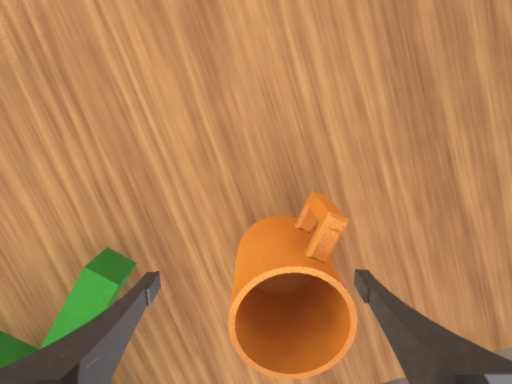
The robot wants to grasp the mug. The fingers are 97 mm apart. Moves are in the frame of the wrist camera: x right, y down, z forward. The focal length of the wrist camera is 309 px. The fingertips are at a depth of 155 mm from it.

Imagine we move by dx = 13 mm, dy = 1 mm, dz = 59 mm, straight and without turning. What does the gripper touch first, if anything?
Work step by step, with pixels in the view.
Path of the gripper's tip: (257, 277) to (275, 255)
Height above the table: 87 mm to 30 mm
Nothing is in the way.
Answer: Nothing

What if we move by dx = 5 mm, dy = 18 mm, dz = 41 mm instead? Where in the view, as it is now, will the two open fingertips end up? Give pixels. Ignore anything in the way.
(188, 289) and (341, 287)

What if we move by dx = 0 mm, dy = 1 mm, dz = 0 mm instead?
(160, 280) and (354, 277)

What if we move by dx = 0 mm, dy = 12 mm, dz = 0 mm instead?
(160, 302) and (354, 300)

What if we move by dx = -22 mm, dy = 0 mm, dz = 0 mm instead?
(116, 278) and (309, 276)
